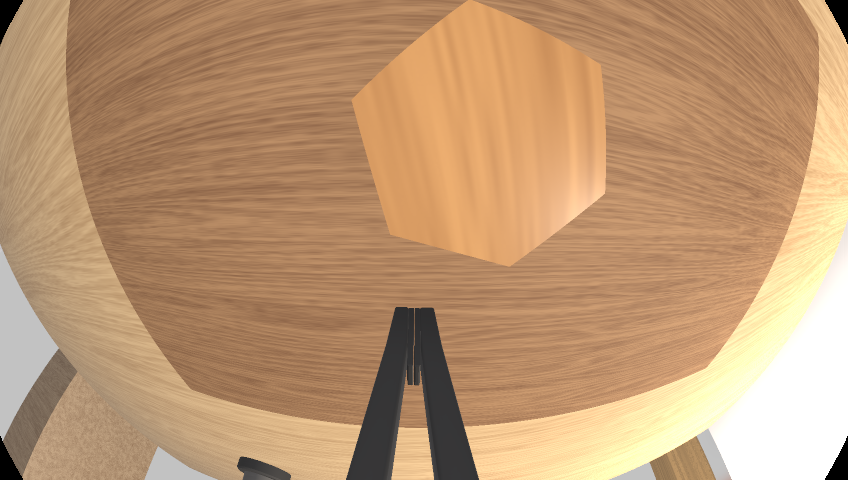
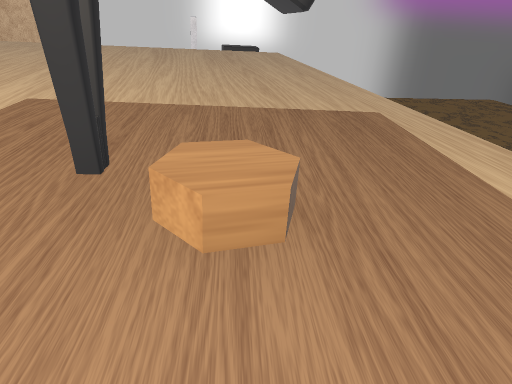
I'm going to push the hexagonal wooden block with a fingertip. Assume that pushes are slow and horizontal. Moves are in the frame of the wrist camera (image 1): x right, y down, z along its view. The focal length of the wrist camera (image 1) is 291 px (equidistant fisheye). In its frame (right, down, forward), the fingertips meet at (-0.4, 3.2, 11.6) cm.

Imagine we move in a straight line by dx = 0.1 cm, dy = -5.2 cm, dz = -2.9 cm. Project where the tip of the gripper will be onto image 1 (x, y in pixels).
(413, 175)

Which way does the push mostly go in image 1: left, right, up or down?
up

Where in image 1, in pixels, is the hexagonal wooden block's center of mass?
(485, 136)

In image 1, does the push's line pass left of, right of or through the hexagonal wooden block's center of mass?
Left of it

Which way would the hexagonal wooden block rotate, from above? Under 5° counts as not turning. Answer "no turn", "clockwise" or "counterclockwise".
clockwise
